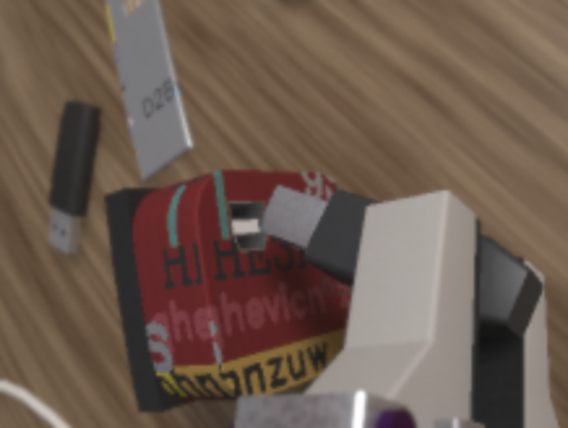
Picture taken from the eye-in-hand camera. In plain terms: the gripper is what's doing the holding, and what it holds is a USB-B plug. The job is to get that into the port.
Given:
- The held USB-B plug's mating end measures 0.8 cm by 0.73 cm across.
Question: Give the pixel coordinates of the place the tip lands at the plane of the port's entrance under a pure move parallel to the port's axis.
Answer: [236, 225]
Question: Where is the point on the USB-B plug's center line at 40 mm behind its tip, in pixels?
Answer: [503, 296]
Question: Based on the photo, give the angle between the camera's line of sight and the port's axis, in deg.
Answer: 48°
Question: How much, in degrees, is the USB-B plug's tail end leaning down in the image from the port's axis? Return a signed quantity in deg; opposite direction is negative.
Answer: 24
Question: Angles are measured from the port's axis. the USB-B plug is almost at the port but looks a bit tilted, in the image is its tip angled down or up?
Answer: its tip is angled up.
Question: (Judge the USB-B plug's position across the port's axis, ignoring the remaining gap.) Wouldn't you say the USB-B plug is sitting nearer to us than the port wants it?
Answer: Yes
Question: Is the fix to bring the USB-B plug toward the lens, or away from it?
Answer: Away from the lens, 3.2 mm.
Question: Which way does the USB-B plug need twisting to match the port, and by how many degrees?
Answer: Counterclockwise, 24°
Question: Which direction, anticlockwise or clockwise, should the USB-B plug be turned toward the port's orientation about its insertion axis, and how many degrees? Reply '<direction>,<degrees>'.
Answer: anticlockwise,24
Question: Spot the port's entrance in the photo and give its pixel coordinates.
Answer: [249, 225]
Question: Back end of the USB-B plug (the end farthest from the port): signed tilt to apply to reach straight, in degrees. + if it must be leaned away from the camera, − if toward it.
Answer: 6°
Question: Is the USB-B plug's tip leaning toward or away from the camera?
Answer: It's leaning away from the camera.
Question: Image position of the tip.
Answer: [280, 215]
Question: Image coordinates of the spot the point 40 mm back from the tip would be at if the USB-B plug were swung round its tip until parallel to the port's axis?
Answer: [514, 165]
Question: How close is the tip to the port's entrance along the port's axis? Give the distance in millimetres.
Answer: 9.9 mm
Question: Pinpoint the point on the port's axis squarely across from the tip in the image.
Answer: [293, 216]
